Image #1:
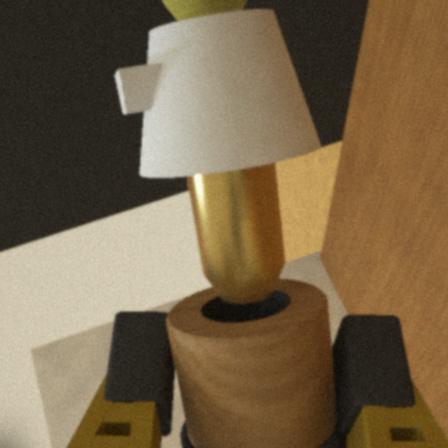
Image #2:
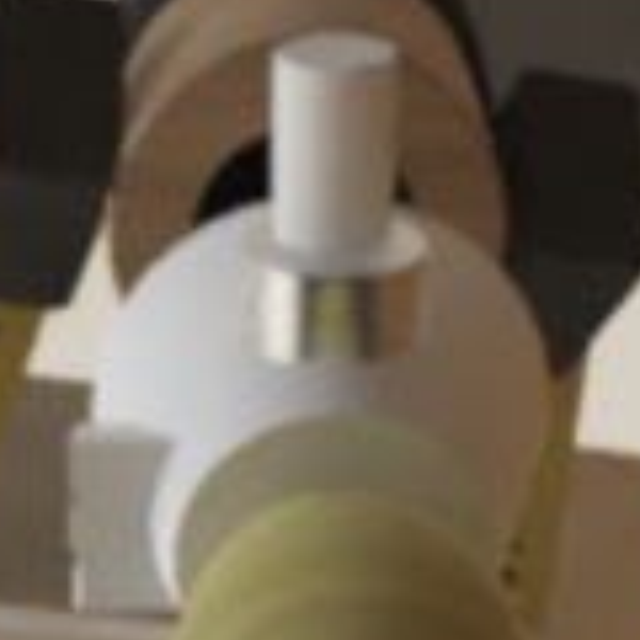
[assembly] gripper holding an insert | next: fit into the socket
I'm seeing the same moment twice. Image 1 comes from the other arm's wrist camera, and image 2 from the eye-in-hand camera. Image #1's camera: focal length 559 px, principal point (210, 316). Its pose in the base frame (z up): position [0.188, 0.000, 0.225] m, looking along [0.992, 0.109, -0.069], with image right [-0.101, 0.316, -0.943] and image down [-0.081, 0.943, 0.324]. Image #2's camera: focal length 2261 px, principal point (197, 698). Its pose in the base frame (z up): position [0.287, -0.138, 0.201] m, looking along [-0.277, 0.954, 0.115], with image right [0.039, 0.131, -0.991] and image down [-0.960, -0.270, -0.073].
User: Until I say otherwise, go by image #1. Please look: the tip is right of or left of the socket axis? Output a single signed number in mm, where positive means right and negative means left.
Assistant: +0.5
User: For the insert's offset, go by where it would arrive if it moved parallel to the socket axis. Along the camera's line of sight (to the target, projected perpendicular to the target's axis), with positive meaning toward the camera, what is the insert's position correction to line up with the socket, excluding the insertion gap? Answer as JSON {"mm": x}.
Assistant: {"mm": -1.8}
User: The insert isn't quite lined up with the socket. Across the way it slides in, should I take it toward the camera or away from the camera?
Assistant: away
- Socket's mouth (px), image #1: (245, 304)
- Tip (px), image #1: (247, 293)
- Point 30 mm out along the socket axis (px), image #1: (218, 105)
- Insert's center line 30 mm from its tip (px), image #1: (219, 86)
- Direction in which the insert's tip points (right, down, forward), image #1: [0.15, 0.92, 0.37]
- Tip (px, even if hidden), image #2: (307, 279)
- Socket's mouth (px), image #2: (305, 237)
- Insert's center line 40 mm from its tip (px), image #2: (337, 585)
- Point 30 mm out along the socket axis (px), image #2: (325, 439)
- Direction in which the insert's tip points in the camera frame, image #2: [0.00, -0.53, 0.85]
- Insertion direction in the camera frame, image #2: [0.00, -0.53, 0.85]
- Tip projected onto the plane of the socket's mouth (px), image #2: (306, 265)
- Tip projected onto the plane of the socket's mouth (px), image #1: (249, 308)
